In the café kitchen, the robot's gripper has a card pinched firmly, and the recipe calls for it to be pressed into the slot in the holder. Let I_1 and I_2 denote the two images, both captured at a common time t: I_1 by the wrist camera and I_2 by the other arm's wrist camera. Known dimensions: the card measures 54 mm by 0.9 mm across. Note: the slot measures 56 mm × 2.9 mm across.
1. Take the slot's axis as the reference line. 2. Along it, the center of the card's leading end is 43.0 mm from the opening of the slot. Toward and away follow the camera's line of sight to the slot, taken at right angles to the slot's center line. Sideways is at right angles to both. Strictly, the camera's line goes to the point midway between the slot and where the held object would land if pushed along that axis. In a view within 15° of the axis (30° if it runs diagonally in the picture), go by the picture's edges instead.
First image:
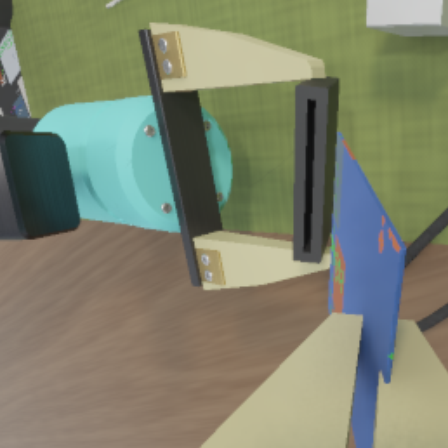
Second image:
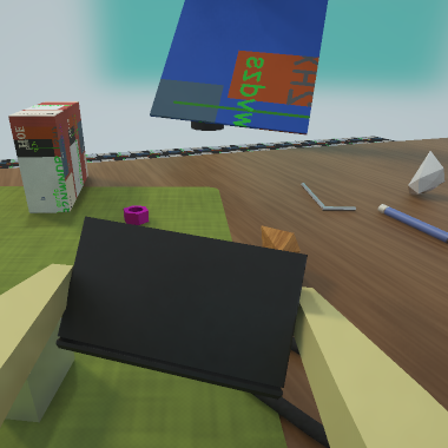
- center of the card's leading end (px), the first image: (333, 225)
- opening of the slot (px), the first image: (309, 181)
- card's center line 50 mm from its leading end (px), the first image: (356, 302)
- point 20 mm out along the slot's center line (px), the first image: (300, 196)
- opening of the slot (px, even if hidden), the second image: (193, 238)
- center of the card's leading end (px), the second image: (225, 124)
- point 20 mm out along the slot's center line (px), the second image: (206, 173)
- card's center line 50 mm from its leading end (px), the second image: (251, 16)
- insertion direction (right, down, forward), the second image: [-0.20, 0.98, -0.08]
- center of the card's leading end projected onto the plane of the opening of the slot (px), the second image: (200, 247)
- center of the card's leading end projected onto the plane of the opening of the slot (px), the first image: (346, 187)
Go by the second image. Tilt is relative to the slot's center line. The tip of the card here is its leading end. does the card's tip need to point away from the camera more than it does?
yes
